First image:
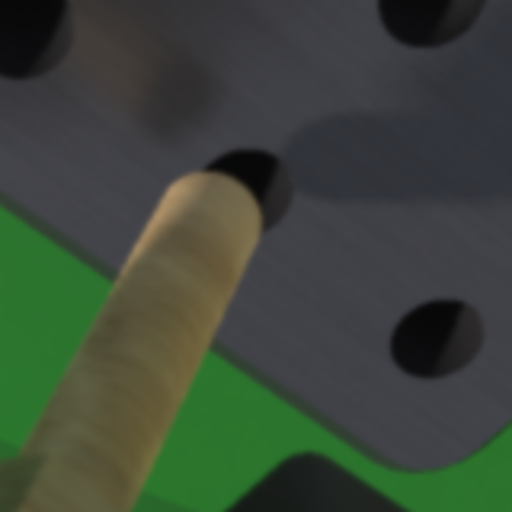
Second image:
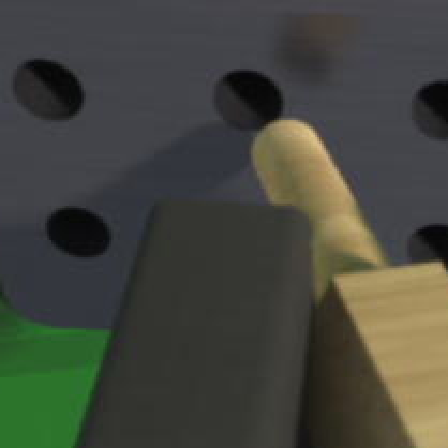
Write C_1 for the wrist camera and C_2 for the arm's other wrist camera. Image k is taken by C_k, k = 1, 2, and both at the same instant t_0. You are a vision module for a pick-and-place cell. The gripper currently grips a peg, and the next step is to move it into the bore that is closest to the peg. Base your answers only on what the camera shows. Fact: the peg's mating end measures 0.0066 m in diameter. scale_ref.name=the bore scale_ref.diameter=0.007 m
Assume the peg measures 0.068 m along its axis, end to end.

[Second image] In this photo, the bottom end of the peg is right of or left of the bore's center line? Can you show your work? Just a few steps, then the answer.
Leading end at (285, 151), bore at (248, 101)
Gap along the axis ≈ 8.2 mm
Pushed straight in, it lands at (293, 104)
Its miss has a component of 45.5 px right
Scale that way ≈ 10.24 px/mm
Offset = 45.5 / 10.24 = 4.4 mm
Answer: Right

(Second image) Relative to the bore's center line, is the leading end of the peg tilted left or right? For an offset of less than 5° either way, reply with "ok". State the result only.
Left

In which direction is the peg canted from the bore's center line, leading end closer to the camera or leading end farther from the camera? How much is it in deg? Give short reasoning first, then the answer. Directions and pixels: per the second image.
Leading end at (285, 151)
30 mm back along its center line: (361, 299)
If it were straight, that would be at (248, 372)
The difference has a component of 77.1 px closer to the camera
At about 9.48 px/mm, that's 77.1 / 9.48 = 8.1 mm
Its rear end leans asin(8.1 / 30) = 16° that way, so its leading end points farther from the camera
Answer: 16° farther
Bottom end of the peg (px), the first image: (211, 217)
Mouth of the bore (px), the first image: (243, 194)
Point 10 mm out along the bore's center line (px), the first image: (265, 270)
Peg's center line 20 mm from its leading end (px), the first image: (127, 380)
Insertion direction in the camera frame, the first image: [-0.04, -0.66, 0.75]
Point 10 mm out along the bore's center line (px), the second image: (235, 159)
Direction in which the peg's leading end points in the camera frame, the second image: [-0.31, -0.54, 0.78]
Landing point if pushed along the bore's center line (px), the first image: (196, 156)

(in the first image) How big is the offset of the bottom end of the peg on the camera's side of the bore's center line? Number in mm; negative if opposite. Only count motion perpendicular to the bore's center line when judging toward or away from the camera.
3.9

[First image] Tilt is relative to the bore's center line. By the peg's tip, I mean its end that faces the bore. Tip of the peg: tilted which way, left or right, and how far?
20° to the right
